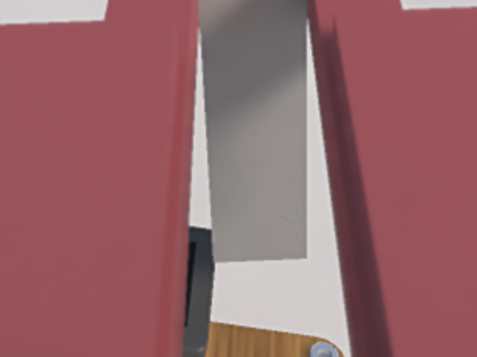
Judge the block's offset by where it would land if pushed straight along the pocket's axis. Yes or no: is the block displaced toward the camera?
No
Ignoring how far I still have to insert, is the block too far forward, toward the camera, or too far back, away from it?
It's too far back.
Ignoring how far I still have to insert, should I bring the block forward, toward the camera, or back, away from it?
I should bring it forward.
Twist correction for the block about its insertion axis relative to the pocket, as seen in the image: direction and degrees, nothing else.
clockwise 4°
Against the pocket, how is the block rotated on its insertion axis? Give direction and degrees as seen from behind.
Anticlockwise 4°
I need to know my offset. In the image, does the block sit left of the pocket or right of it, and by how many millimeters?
Right of it, 17 mm
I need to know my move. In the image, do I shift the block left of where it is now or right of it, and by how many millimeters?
Left of it, 17 mm
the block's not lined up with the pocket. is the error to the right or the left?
to the right
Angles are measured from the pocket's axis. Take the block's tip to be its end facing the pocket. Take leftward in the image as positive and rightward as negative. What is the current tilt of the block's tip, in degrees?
-11°
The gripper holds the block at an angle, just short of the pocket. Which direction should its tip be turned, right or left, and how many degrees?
Left, 11 degrees
